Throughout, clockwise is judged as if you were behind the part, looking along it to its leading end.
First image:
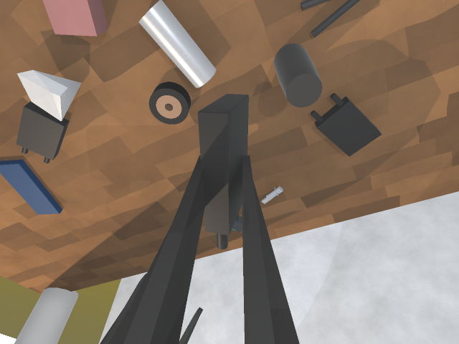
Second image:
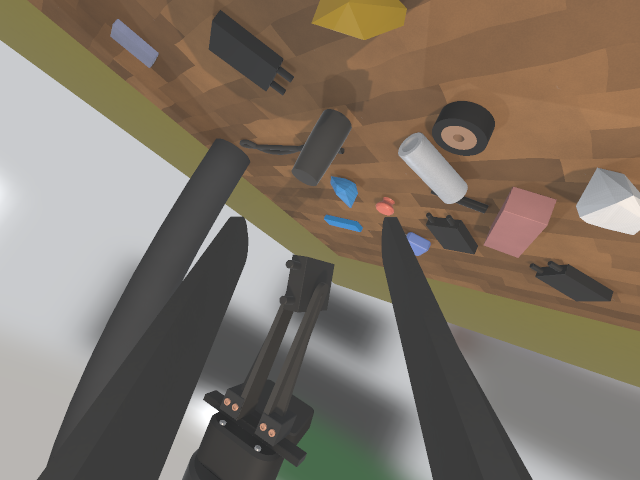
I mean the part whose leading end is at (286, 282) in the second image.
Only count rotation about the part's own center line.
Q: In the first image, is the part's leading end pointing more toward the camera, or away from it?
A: away

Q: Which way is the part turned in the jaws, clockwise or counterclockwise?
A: clockwise

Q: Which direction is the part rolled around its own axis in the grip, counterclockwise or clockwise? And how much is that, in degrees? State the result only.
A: clockwise, 13.7 degrees
